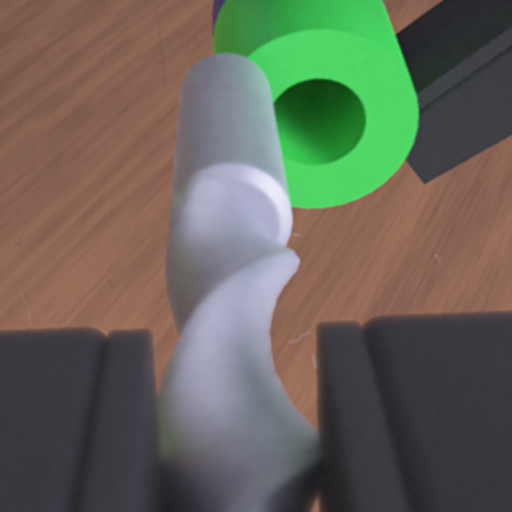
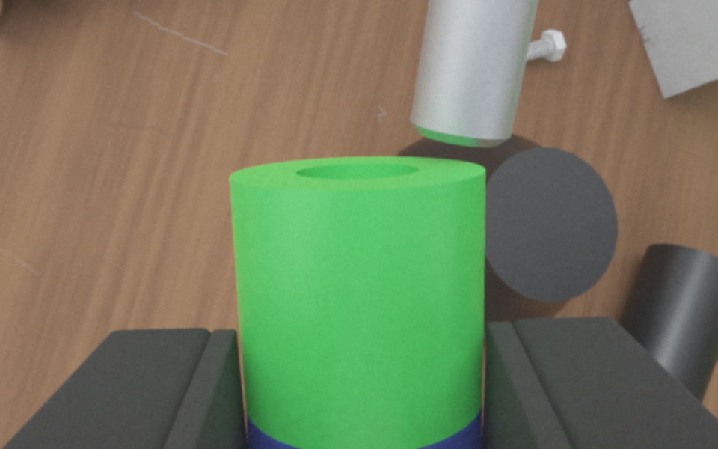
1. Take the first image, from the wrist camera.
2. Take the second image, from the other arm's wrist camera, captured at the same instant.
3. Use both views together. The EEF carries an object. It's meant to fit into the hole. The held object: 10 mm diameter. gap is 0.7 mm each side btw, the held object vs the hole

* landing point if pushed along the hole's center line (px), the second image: x=458, y=160
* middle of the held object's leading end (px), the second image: x=458, y=137
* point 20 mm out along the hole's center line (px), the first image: x=334, y=218
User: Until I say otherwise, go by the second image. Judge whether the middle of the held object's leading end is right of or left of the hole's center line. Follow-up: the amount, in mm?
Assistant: right, 10 mm
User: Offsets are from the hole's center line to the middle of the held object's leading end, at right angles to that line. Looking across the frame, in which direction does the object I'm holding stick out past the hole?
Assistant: To the right.
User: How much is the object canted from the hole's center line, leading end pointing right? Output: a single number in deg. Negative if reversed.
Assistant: -9.5
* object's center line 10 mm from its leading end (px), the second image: x=476, y=34
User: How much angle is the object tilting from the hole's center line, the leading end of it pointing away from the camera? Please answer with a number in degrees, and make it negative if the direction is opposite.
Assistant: +5.3
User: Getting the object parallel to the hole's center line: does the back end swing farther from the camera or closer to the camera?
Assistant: farther
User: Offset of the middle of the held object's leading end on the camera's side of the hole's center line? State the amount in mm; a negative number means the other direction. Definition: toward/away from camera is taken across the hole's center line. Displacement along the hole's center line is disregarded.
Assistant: -6
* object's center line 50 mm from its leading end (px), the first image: x=233, y=292
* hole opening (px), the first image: x=316, y=122
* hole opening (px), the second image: x=357, y=170
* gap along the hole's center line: 2 mm
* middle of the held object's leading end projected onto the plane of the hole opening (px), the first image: x=224, y=85
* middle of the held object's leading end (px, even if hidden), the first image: x=225, y=94
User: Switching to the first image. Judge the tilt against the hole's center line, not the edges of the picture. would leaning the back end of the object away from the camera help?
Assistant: yes
